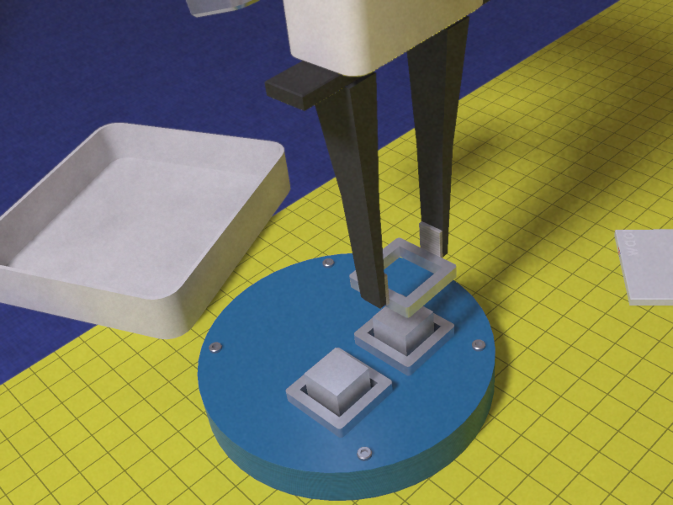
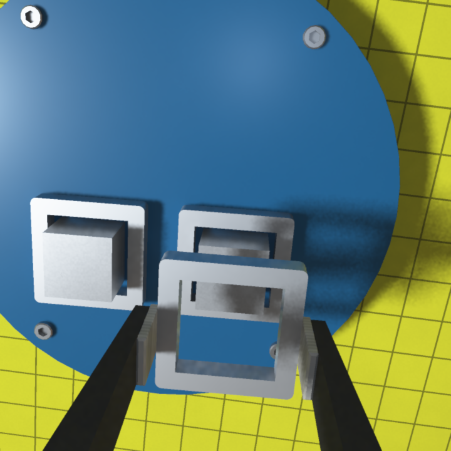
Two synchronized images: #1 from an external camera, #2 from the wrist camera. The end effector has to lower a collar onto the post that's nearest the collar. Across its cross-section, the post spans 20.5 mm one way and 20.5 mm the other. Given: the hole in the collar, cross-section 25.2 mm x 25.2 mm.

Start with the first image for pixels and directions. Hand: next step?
It's lined up and straight, so push it straight on.
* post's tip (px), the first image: [402, 314]
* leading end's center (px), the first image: [403, 281]
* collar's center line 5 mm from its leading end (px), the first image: [402, 273]
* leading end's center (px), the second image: [229, 319]
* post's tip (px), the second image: [231, 280]
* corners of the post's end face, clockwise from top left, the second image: [198, 245], [269, 251], [263, 315], [195, 309]
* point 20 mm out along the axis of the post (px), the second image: [228, 311]
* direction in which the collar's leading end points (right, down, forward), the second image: [0.05, -0.29, 0.96]
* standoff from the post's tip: 21.5 mm
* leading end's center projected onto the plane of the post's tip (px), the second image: [232, 285]
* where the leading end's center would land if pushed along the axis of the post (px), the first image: [405, 315]
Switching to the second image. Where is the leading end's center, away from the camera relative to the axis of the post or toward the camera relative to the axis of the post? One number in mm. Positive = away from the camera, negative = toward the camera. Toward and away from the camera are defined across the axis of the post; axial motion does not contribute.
1.6
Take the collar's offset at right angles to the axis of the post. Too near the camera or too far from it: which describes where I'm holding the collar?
Too far from it.
